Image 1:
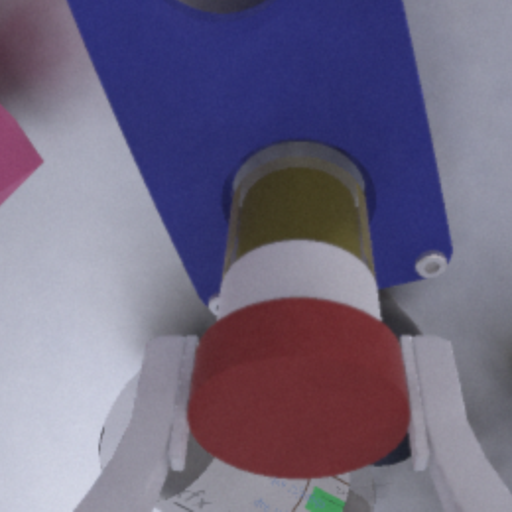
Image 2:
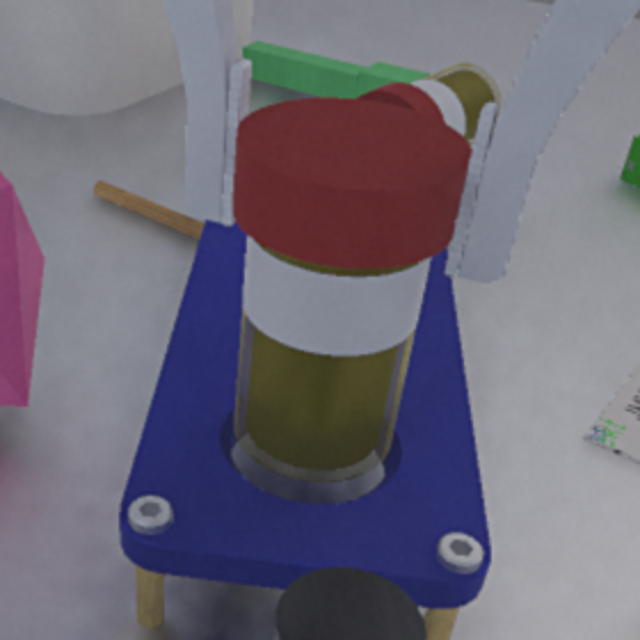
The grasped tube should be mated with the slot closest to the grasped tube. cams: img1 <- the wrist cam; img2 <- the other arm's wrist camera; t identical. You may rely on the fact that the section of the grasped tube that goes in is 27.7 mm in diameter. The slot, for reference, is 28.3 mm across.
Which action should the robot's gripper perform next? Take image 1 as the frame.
It's lined up and straight, so push it straight in.
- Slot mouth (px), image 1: x=298, y=203
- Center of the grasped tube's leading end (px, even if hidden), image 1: x=298, y=208
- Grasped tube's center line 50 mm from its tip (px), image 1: x=298, y=405
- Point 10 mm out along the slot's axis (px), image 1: x=298, y=234
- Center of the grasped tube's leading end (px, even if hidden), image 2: x=311, y=433
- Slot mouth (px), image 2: x=310, y=440
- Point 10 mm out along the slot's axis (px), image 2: x=316, y=395
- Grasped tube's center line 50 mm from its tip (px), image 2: x=349, y=164
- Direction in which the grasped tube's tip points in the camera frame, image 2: [-0.05, 0.79, 0.62]
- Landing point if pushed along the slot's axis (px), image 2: x=310, y=440
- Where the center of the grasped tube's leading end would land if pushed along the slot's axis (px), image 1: x=298, y=203
